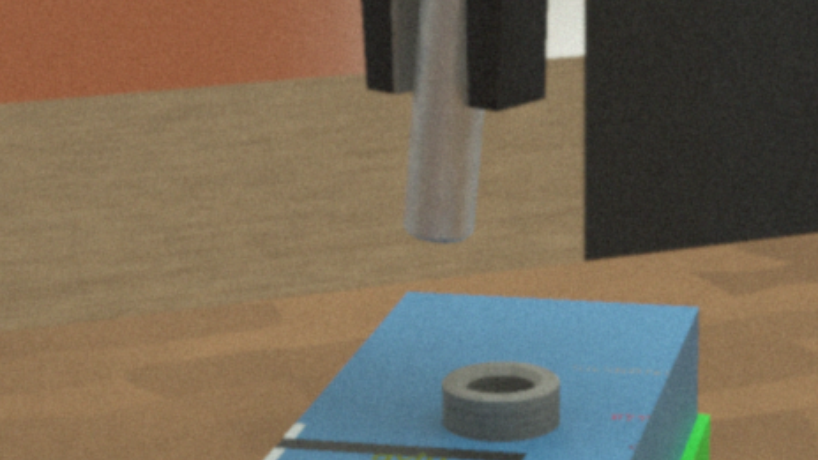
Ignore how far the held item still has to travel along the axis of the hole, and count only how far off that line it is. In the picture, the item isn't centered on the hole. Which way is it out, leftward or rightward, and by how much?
Leftward, 8.7 mm

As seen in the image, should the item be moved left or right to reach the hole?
Right

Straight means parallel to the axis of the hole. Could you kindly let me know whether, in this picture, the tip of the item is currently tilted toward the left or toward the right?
The tip is tilted toward the left.

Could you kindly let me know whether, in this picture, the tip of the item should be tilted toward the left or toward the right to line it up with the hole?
The tip should be tilted toward the right.

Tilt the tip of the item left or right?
Right

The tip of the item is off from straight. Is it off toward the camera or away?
away

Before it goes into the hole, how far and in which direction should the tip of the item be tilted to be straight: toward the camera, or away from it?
3° toward the camera

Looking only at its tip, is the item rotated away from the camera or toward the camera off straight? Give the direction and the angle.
Away from the camera, 3°

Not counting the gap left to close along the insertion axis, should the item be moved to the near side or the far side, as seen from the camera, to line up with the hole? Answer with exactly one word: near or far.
far
